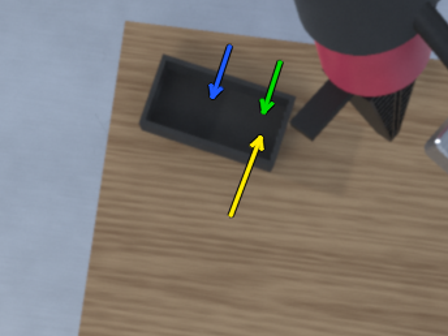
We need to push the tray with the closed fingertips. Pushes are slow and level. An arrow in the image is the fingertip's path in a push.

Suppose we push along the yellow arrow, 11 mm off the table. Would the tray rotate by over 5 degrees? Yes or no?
Yes
